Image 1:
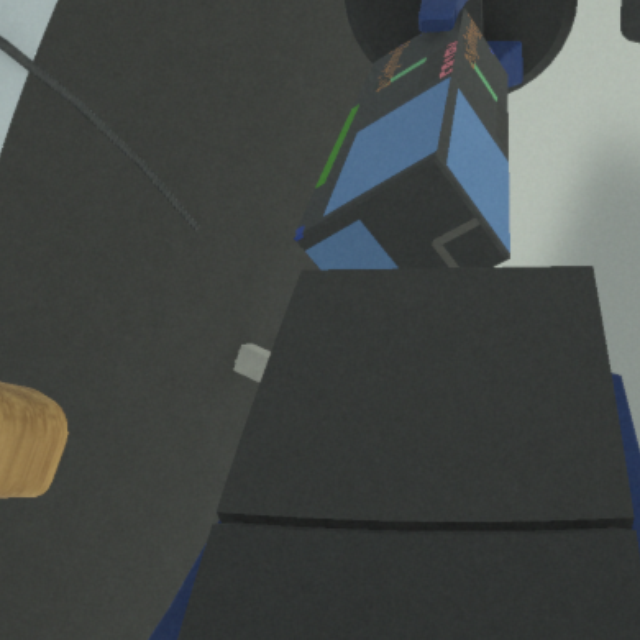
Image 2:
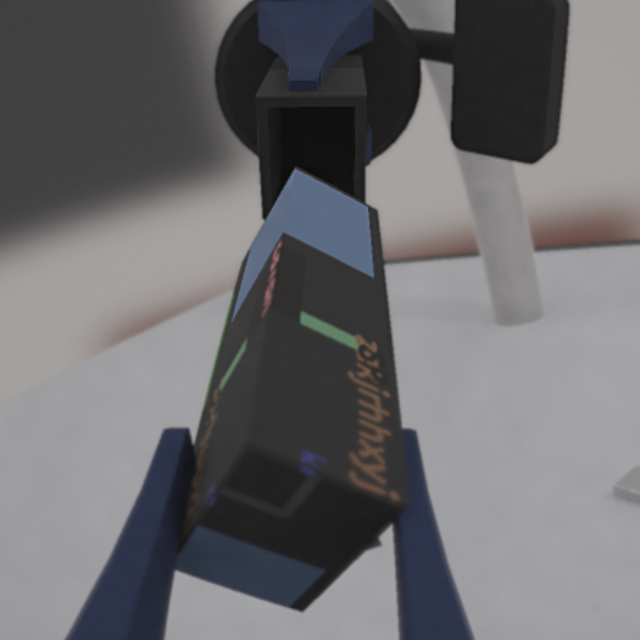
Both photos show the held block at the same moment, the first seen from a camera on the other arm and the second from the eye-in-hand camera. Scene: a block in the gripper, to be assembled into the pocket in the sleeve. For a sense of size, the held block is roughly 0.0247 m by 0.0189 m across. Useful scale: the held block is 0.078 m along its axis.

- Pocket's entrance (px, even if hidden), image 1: [452, 356]
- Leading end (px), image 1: [400, 250]
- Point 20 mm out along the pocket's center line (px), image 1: [460, 260]
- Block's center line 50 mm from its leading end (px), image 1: [430, 113]
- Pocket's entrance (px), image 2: [312, 159]
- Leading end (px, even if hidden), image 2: [308, 235]
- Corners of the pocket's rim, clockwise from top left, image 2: [267, 107], [355, 106], [354, 209], [272, 210]
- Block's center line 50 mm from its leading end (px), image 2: [292, 388]
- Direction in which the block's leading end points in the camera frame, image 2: [-0.01, -0.56, 0.83]
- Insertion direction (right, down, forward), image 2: [-0.01, -0.56, 0.83]
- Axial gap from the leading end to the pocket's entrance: 22.8 mm
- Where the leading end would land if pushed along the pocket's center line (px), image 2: [312, 194]
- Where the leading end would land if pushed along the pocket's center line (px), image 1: [378, 357]
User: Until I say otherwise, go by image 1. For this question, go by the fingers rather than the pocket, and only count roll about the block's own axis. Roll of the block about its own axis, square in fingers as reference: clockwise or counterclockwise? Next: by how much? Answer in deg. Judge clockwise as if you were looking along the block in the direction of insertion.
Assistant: Clockwise, 30°
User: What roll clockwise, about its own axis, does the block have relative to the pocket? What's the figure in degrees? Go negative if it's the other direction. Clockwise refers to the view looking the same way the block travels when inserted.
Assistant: 30
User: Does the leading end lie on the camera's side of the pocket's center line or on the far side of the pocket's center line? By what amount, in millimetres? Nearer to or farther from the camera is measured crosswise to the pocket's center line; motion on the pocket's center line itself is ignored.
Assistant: Far side, 1.8 mm
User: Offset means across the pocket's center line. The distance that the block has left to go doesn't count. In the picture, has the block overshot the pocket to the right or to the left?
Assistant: It has overshot to the left.
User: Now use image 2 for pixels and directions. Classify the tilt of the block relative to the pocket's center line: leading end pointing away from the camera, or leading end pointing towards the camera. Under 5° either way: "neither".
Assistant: neither
